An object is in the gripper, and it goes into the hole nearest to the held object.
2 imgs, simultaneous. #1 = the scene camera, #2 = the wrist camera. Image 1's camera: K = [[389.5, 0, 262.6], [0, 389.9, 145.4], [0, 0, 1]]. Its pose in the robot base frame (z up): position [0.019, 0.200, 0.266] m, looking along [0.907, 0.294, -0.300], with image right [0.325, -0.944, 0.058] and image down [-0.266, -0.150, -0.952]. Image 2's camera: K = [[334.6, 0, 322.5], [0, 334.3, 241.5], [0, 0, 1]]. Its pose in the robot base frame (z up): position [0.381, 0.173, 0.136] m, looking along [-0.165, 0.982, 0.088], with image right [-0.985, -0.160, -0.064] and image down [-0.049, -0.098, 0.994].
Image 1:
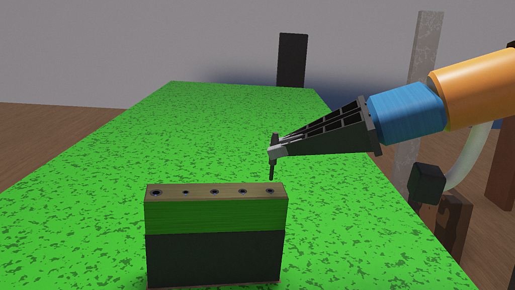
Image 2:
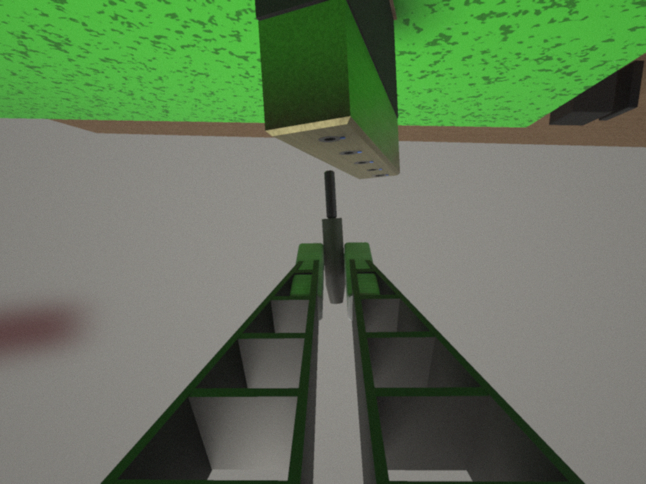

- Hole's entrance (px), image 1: (270, 190)
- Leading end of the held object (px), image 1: (270, 179)
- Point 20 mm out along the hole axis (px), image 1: (271, 173)
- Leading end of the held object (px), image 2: (329, 170)
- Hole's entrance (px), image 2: (329, 139)
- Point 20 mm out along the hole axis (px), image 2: (332, 192)
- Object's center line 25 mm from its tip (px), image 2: (332, 236)
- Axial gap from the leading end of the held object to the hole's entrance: 11.7 mm
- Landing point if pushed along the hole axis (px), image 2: (327, 139)
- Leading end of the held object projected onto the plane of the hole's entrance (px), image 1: (269, 190)
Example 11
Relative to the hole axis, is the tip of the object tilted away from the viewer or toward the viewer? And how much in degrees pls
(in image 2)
0°
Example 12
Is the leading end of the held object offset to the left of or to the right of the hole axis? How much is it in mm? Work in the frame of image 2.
0.9 mm left
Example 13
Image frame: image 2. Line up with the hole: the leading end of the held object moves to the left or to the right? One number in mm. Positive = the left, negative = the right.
-0.9
